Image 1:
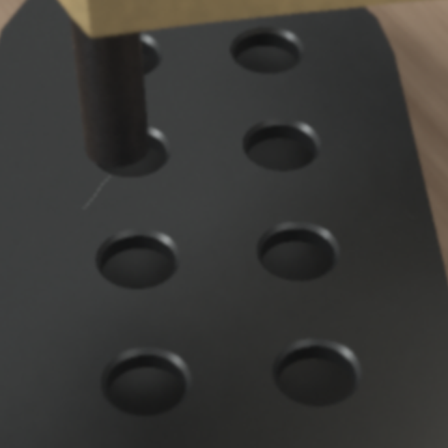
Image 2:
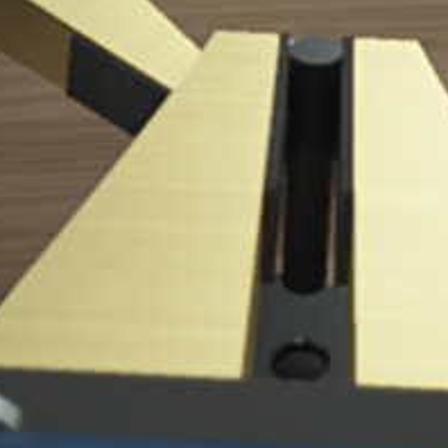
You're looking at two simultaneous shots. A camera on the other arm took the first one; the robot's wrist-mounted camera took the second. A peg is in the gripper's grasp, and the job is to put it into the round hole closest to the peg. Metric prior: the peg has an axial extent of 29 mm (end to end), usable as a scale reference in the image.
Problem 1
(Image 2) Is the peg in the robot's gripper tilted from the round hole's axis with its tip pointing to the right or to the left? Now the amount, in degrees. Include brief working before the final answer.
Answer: Tip at [304, 279]
20 mm back along its center line: [311, 130]
If it were straight, that would be at [294, 131]
The difference has a component of 17.3 px to the right
At about 10.08 px/mm, that's 17.3 / 10.08 = 1.7 mm
Its top leans asin(1.7 / 20) = 5° that way, so its tip points to the left
Answer: 5° left
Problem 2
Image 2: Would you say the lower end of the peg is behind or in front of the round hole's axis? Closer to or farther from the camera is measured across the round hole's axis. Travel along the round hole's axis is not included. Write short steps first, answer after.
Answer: Image 2: tip at [304, 279], round hole at [299, 360]
Image 1: tip at [117, 147], round hole at [138, 258]
Let g be the gap along the axis, d the offset away from image 2's camera, and s the offset to the right in image 2
s ≈ 1.1 mm
In image 2 it looks 8.6 mm out along the axis: 0.68 g + 0.74 d = 8.6
In image 1 it looks 8.8 mm out along the axis: 0.7 g - 0.32 d + 0.63 s = 8.8
Solving: g = 11.9 mm, d = 0.7 mm
Answer: Behind
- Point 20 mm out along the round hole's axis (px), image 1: [129, 69]
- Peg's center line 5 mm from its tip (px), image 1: [112, 94]
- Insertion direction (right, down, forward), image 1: [-0.04, 0.64, 0.77]
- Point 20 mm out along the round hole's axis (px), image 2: [290, 228]
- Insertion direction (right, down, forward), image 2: [0.03, 0.83, 0.55]
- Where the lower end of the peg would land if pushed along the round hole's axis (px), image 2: [308, 354]
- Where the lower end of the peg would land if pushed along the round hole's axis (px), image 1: [123, 253]
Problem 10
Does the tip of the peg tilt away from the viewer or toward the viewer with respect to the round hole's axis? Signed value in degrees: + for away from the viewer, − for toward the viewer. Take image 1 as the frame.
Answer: -4
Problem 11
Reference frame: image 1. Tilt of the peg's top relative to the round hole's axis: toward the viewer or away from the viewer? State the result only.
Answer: Away
